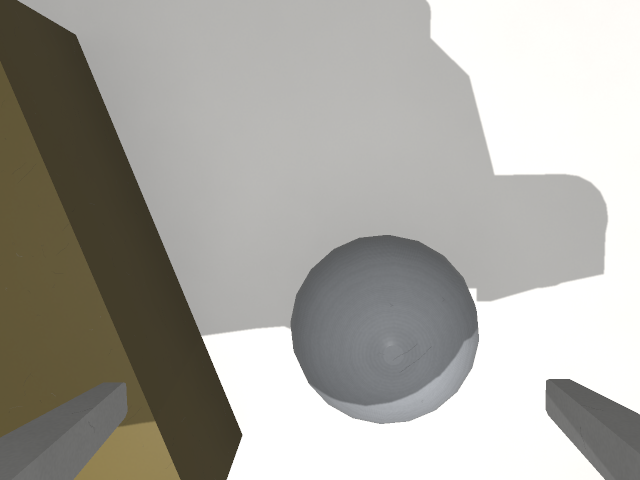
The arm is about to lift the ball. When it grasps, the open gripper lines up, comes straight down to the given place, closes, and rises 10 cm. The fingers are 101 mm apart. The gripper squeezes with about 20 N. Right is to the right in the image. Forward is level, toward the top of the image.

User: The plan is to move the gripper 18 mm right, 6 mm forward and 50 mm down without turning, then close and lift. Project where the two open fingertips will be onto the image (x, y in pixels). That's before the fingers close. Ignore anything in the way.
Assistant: (235, 322) and (541, 319)

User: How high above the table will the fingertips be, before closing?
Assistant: 33 mm

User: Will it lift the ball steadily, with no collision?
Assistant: Yes.

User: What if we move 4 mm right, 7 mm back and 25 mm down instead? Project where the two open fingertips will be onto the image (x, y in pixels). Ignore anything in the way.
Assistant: (172, 386) and (522, 384)

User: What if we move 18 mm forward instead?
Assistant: (124, 325) and (548, 320)
